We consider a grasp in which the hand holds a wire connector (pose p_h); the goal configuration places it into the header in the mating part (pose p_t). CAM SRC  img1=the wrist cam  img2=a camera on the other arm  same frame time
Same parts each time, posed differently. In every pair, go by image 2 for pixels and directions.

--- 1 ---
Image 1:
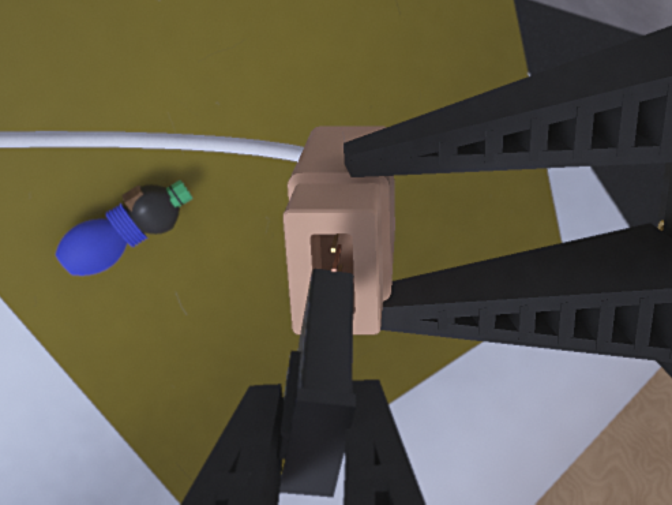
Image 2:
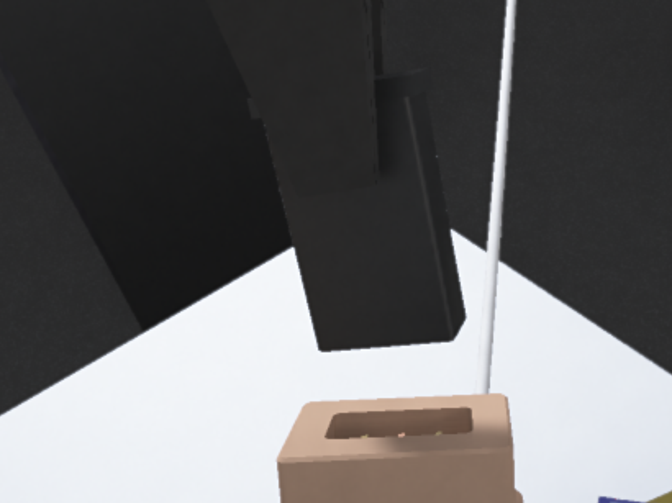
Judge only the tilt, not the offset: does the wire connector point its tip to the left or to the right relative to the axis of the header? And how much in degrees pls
Right, 7.9°
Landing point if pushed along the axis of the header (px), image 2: [399, 422]
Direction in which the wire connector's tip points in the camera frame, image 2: [0.15, 0.95, 0.29]
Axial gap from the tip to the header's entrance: 10.3 mm

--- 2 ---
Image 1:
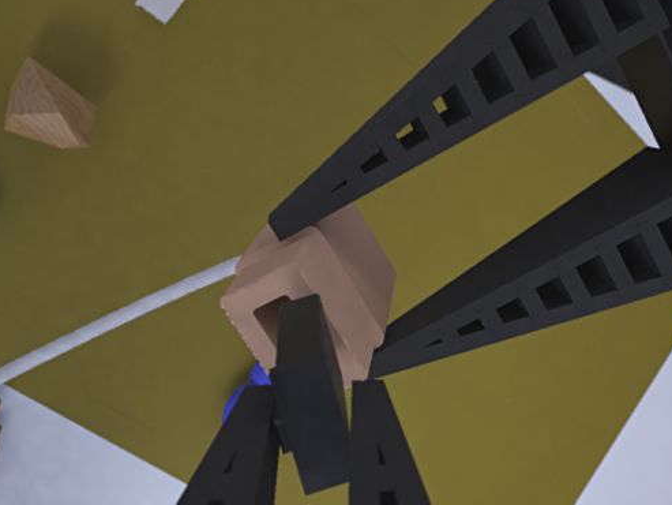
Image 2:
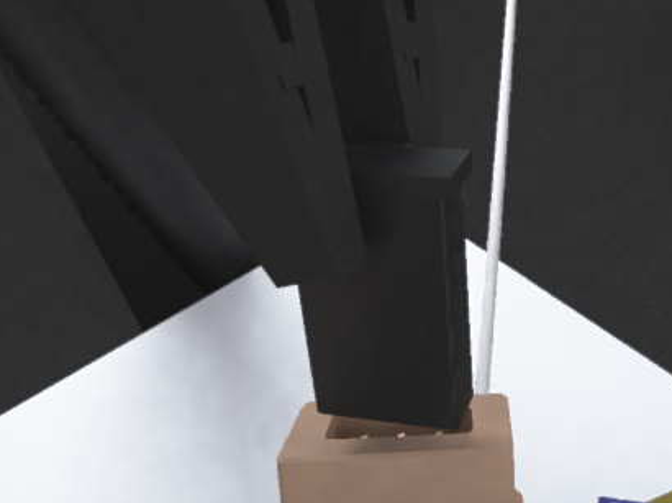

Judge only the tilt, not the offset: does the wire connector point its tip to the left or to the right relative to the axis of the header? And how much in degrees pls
Right, 1.9°
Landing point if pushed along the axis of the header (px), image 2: [398, 440]
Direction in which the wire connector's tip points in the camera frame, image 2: [0.02, 0.89, 0.45]
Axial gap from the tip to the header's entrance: 4.1 mm

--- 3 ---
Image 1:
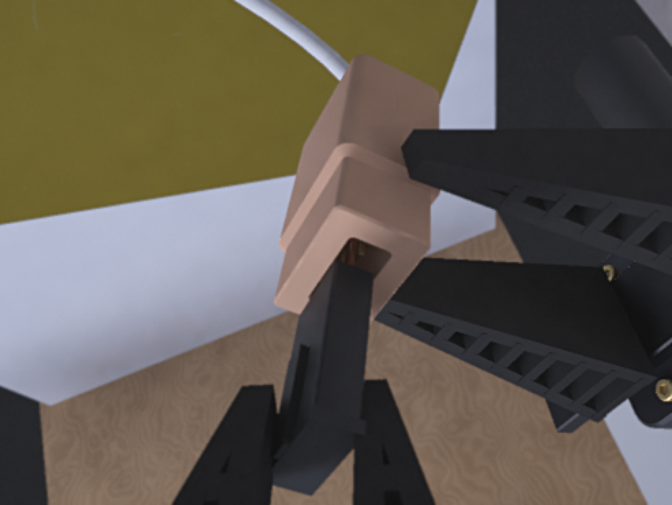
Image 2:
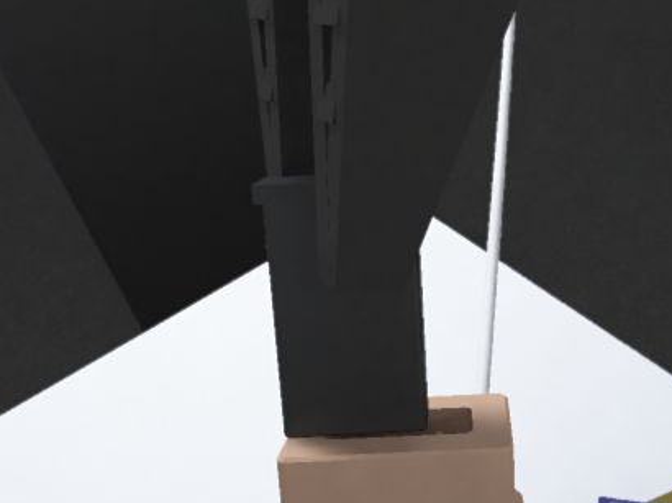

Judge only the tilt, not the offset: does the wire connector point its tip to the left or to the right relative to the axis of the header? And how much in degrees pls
0.0°
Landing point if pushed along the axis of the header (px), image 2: [359, 424]
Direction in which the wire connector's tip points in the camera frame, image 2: [0.03, 0.98, 0.22]
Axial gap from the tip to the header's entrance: 0.1 mm

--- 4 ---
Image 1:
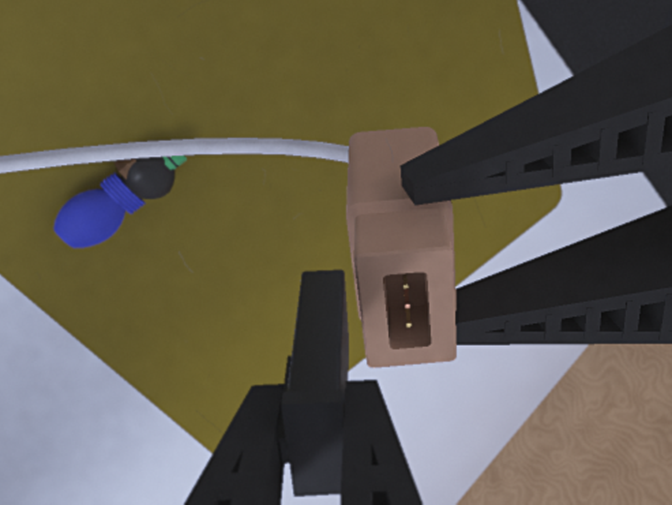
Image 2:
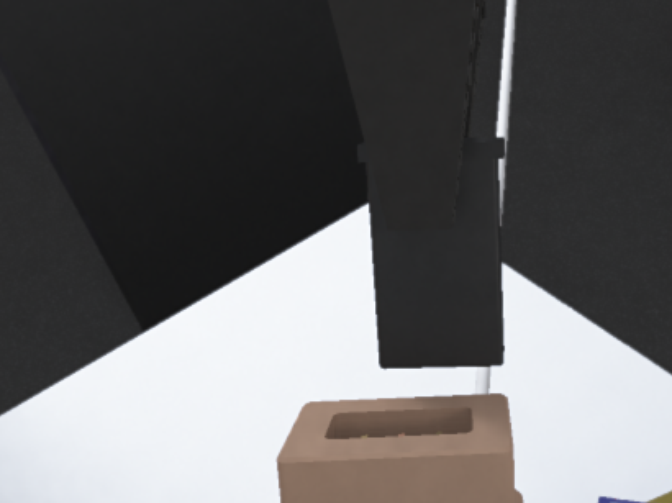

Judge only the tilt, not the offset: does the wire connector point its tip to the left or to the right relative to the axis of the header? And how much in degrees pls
0.0°
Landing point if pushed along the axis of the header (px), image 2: [444, 379]
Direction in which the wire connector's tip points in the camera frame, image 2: [0.03, 0.98, 0.22]
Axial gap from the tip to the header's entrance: 2.7 mm

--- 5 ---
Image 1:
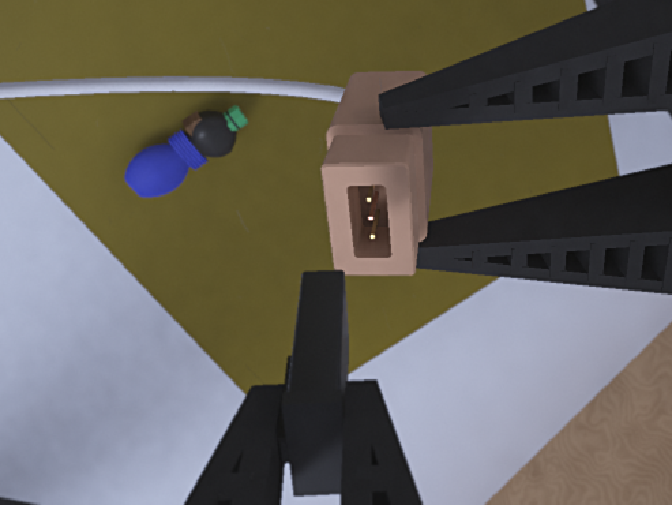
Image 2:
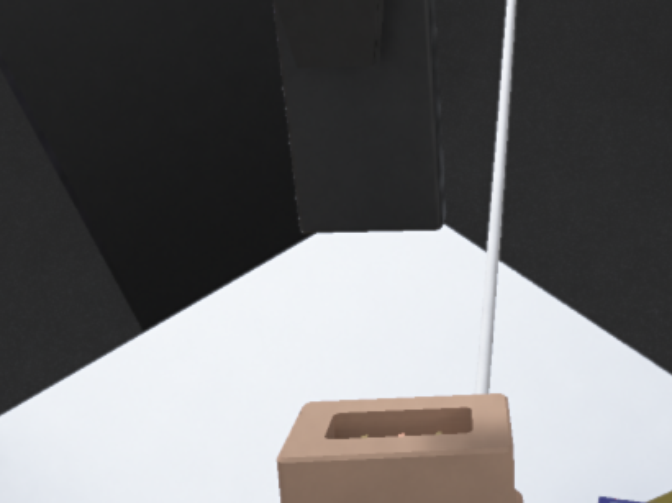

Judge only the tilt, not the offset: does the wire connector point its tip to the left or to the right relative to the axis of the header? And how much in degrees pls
Right, 1.1°
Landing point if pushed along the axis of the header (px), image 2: [387, 408]
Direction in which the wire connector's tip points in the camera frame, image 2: [0.02, 0.94, 0.35]
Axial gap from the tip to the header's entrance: 22.2 mm

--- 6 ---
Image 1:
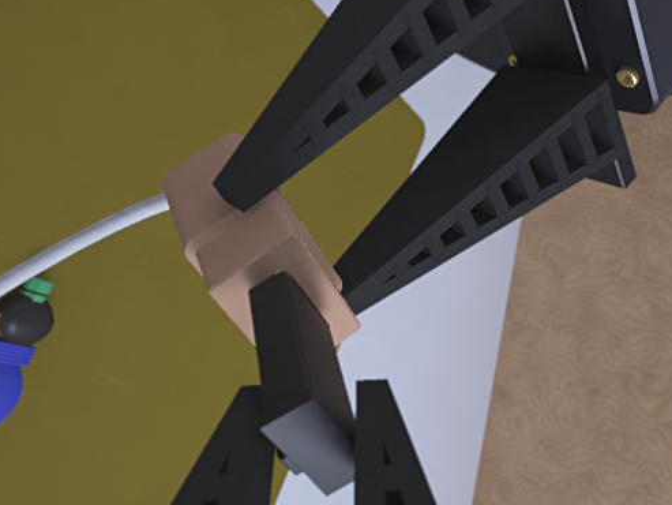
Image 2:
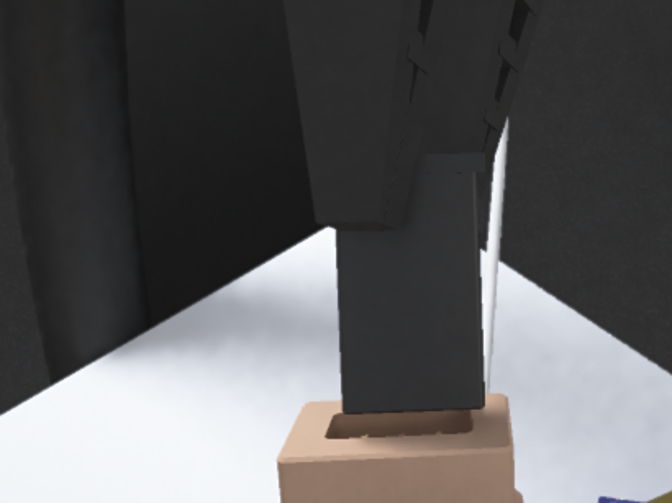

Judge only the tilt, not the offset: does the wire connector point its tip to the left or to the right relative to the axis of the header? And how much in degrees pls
Left, 1.2°
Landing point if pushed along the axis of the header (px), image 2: [416, 423]
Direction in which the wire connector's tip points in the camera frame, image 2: [0.03, 1.00, 0.04]
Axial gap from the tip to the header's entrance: 2.1 mm
